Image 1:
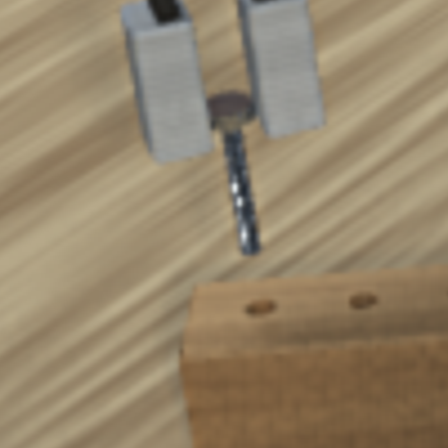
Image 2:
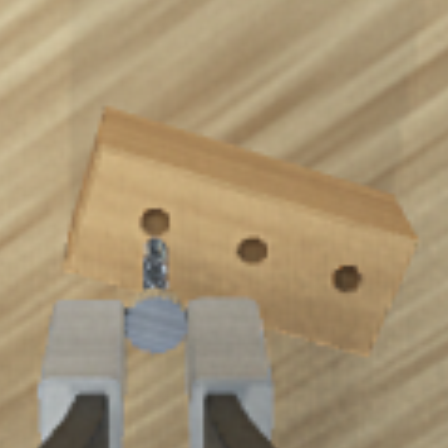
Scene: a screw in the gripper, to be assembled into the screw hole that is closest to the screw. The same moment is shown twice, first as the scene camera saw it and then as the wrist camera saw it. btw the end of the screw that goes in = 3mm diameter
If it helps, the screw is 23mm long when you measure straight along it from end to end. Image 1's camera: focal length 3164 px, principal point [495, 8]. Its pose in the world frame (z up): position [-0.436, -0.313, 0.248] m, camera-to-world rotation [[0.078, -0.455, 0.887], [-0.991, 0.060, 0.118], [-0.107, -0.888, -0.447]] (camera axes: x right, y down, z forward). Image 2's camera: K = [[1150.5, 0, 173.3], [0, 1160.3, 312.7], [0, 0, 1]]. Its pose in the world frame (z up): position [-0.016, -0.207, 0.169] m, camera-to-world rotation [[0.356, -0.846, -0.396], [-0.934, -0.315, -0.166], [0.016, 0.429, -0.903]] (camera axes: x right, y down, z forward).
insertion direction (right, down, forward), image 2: [-0.02, -0.43, 0.90]

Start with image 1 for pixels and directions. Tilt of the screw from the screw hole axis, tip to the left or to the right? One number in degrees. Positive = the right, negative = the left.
0
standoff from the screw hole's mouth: 9.0 mm
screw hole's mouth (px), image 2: [155, 222]
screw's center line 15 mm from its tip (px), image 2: [155, 295]
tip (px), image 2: [155, 247]
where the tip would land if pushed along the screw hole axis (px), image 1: [260, 307]
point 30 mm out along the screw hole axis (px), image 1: [229, 117]
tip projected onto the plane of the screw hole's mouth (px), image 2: [155, 222]
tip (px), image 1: [251, 251]
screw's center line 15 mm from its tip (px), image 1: [235, 156]
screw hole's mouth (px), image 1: [260, 307]
